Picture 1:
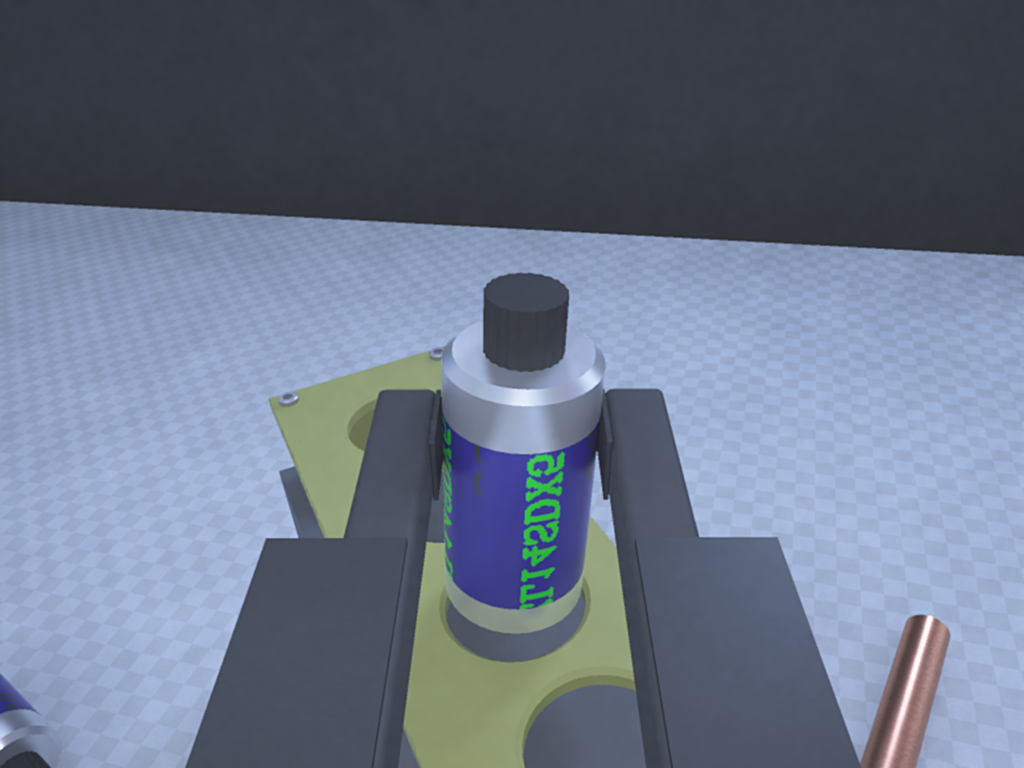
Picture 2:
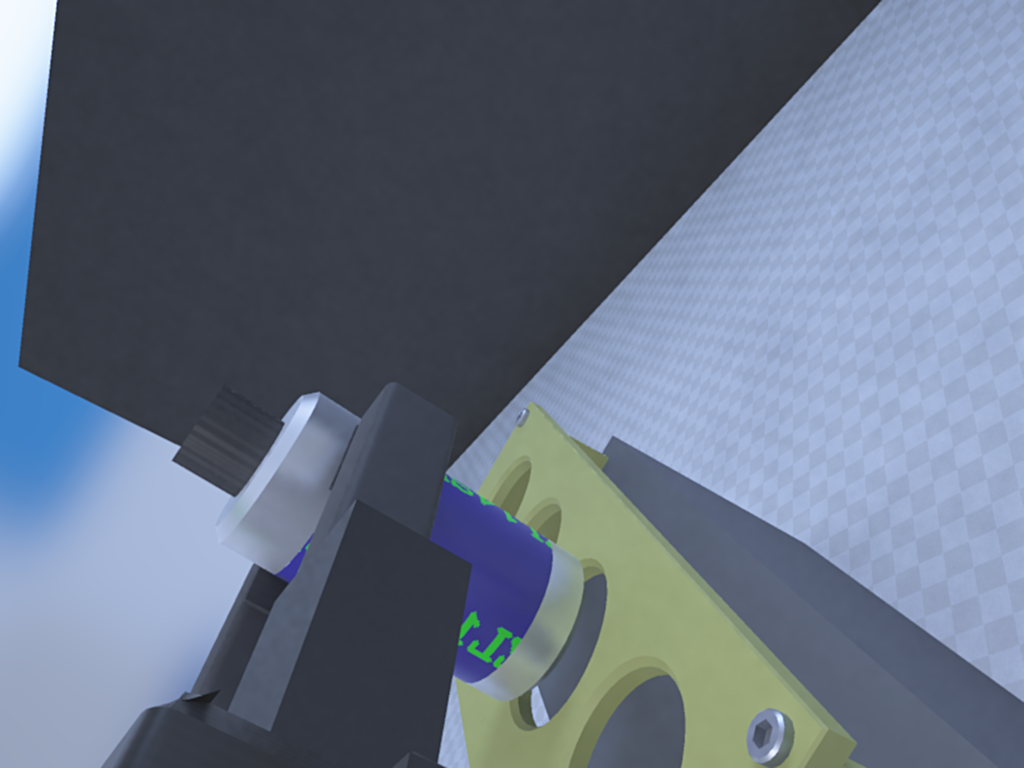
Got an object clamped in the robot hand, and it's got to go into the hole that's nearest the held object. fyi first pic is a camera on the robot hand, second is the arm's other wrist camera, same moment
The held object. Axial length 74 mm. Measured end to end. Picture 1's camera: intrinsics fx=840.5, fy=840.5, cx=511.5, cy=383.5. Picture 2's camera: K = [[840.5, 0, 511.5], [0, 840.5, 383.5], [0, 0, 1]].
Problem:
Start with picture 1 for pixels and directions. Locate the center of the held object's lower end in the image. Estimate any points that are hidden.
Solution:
(513, 585)
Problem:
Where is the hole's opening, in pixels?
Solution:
(514, 599)
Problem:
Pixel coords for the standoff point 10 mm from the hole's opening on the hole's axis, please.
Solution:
(511, 568)
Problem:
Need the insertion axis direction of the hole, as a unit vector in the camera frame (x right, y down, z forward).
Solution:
[0.07, 0.83, 0.55]
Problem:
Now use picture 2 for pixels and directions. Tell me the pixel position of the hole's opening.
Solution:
(556, 640)
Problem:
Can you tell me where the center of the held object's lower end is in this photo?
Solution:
(541, 629)
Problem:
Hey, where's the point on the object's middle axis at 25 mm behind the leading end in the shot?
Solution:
(434, 565)
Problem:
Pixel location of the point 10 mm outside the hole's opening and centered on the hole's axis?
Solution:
(511, 619)
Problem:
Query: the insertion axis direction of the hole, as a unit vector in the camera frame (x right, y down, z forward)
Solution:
[0.85, 0.48, 0.21]
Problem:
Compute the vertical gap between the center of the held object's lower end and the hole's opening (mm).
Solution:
3
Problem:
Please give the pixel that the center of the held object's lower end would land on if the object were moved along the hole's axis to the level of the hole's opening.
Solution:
(556, 636)
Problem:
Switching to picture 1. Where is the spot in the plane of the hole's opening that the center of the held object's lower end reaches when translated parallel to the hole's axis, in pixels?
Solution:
(514, 596)
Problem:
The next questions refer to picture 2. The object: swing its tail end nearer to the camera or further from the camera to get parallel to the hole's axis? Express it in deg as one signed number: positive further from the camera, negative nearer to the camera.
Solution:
4
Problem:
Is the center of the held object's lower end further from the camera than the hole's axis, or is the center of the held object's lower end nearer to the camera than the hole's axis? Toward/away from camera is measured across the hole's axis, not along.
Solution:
Further
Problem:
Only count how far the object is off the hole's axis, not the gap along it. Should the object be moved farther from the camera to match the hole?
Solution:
No
